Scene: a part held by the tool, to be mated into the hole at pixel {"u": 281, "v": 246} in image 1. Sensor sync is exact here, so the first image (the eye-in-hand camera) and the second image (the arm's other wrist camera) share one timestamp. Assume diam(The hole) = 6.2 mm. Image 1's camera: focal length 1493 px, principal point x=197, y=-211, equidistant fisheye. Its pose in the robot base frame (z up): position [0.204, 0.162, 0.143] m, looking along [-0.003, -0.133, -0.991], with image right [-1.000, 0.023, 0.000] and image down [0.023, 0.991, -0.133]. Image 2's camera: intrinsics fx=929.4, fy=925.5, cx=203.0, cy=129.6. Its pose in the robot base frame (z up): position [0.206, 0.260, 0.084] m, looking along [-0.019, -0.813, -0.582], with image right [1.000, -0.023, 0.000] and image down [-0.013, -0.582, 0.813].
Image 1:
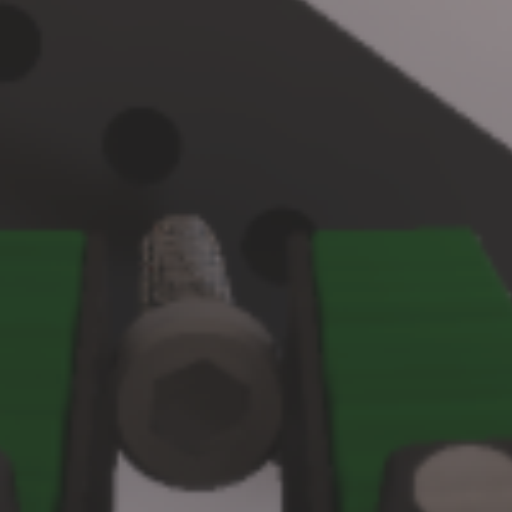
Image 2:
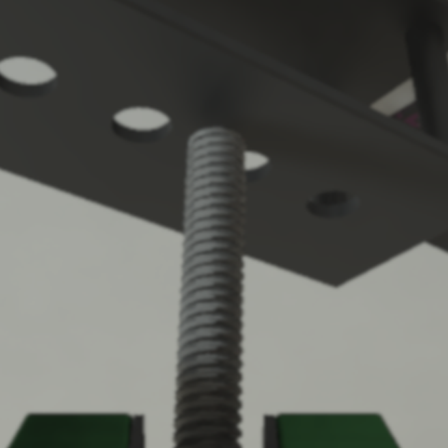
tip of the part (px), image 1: x=180, y=250
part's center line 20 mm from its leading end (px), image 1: x=187, y=311
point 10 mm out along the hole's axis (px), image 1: x=289, y=270
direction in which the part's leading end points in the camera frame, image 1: [-0.03, 0.11, 0.99]
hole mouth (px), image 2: x=141, y=126
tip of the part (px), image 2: x=216, y=142
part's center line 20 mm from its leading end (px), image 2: x=211, y=323
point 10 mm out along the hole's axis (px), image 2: x=137, y=209
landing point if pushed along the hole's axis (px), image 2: x=216, y=126
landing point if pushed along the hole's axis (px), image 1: x=180, y=246
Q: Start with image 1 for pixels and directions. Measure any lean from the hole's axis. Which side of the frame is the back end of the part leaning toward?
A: Right
